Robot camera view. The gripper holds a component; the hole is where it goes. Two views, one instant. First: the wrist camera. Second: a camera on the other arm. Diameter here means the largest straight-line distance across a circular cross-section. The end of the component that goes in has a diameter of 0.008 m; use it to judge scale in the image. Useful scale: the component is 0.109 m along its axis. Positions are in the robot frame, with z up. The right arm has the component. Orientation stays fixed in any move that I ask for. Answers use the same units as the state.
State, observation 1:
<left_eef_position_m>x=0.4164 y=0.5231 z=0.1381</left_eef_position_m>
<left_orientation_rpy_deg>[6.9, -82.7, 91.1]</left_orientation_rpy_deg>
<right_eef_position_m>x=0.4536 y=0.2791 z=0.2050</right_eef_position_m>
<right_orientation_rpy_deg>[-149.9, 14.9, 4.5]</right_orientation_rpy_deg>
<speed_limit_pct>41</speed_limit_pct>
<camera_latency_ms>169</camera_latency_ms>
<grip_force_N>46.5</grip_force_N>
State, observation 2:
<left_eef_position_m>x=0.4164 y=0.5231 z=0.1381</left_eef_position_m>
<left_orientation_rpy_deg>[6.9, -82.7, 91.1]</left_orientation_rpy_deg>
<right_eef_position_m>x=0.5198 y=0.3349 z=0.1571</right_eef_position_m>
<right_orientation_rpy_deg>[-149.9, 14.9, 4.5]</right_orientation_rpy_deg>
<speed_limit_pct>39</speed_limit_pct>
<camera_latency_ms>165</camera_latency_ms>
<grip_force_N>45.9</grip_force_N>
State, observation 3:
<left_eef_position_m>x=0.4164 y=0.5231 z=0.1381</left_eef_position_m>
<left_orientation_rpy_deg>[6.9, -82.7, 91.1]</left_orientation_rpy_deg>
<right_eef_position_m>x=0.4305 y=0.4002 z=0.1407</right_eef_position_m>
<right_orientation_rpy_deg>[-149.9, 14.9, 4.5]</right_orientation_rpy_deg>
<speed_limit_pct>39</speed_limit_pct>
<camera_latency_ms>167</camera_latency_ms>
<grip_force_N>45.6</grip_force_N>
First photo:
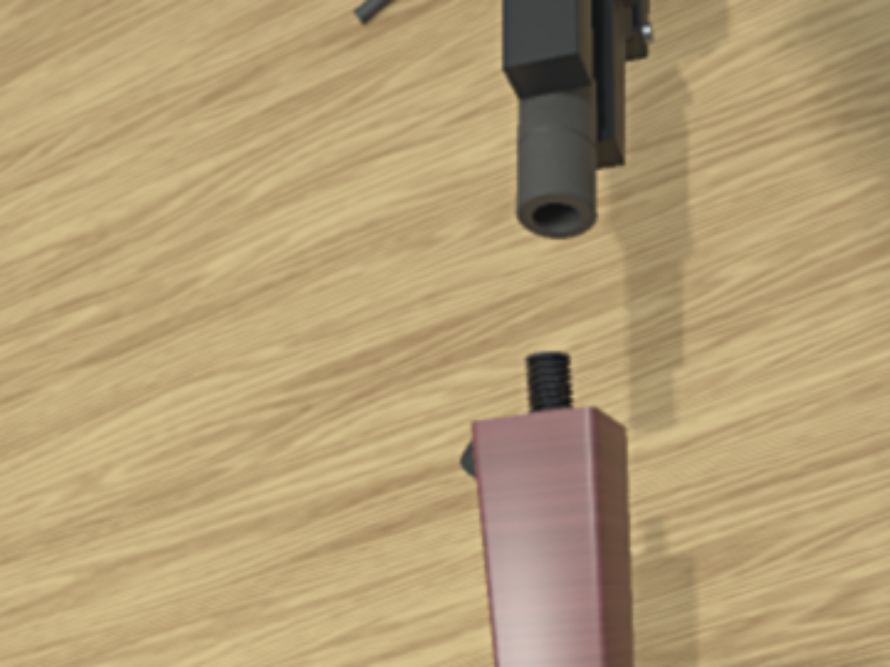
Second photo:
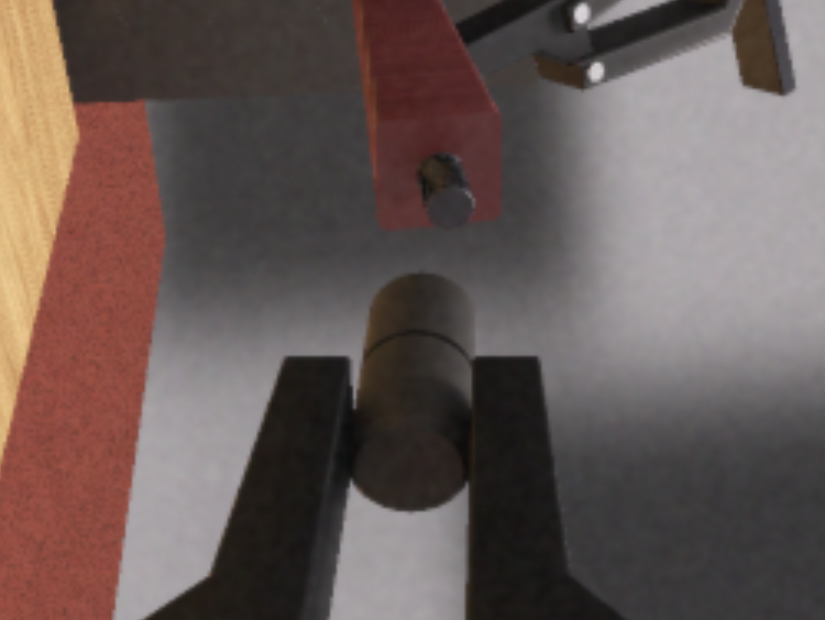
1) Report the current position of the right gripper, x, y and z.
x=0.4305 y=0.4002 z=0.1407
